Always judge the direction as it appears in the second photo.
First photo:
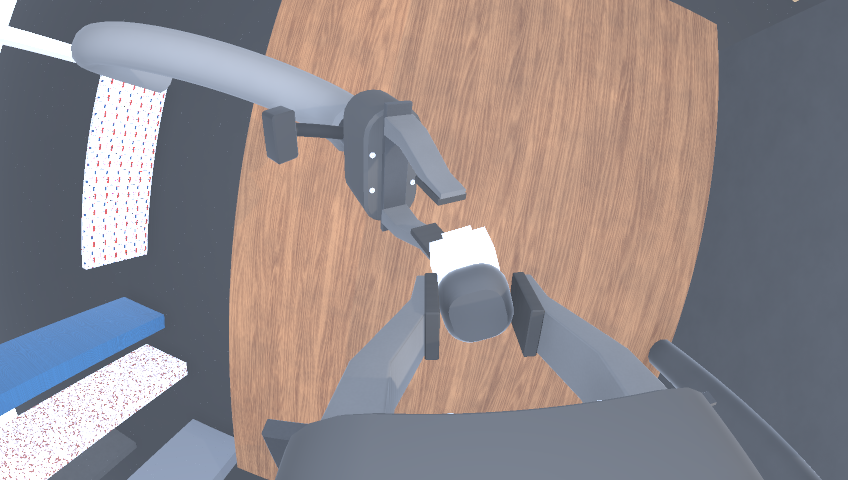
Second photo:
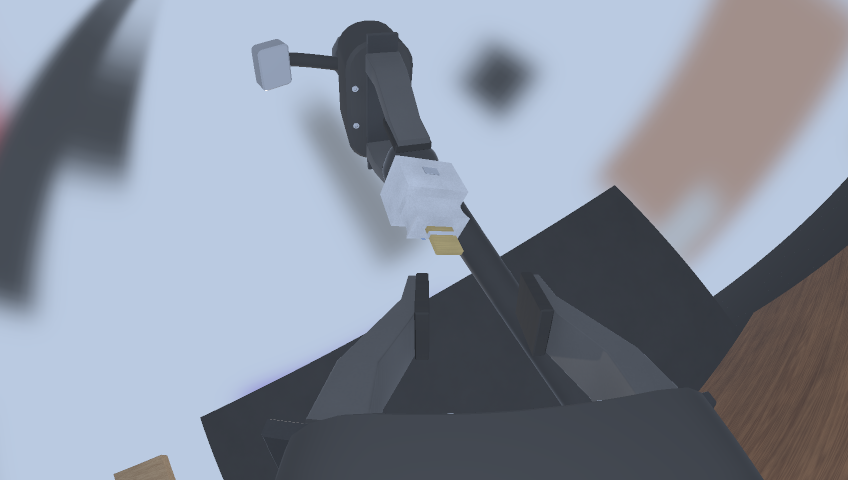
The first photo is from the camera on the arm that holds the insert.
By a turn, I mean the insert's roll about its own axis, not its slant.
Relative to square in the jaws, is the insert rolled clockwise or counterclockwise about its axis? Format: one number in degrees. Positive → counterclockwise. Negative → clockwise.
-17
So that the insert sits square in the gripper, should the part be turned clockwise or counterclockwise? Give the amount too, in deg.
Counterclockwise, 17°
